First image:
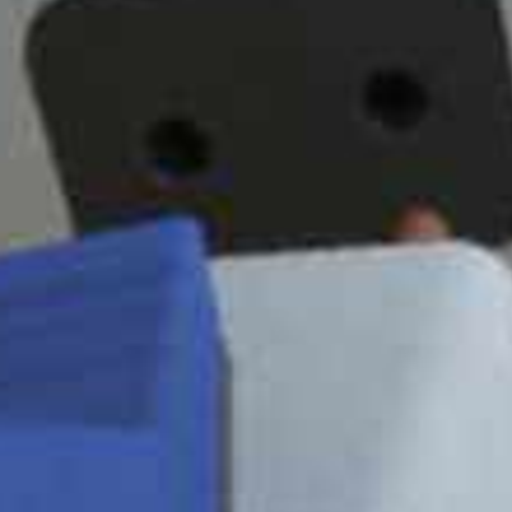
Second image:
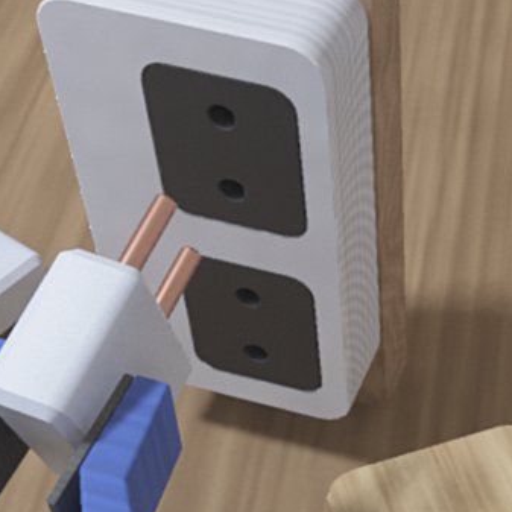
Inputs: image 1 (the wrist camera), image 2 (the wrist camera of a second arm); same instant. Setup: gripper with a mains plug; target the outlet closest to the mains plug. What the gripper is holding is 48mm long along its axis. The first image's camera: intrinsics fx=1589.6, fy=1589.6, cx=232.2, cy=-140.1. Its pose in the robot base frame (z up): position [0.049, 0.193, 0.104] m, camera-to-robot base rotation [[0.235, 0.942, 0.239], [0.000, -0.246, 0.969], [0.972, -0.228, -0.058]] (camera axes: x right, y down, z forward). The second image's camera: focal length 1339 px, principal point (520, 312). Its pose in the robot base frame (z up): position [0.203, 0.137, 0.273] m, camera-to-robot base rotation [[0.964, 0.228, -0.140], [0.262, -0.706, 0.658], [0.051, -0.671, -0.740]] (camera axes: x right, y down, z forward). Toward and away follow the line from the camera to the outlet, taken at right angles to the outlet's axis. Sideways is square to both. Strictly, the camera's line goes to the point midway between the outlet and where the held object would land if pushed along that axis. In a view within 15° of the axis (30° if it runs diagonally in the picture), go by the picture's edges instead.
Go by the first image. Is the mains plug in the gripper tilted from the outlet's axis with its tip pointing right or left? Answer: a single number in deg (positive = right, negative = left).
16

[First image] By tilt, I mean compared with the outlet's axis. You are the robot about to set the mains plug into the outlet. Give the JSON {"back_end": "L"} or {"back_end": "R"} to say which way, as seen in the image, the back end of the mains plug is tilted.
{"back_end": "L"}
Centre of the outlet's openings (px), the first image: (284, 126)
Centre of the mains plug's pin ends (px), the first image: (290, 244)
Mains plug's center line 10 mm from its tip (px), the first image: (252, 311)
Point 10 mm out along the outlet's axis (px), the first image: (288, 178)
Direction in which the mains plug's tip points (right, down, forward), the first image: [0.28, -0.21, 0.94]
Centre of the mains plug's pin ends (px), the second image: (180, 226)
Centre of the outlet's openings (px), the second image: (226, 155)
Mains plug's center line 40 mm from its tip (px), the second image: (75, 411)
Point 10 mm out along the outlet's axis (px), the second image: (205, 187)
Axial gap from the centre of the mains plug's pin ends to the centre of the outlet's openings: 21.1 mm
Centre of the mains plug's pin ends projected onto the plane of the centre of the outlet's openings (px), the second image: (226, 155)
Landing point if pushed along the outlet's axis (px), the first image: (281, 125)

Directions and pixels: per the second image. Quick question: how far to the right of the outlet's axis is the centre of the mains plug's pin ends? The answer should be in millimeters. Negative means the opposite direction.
0.0
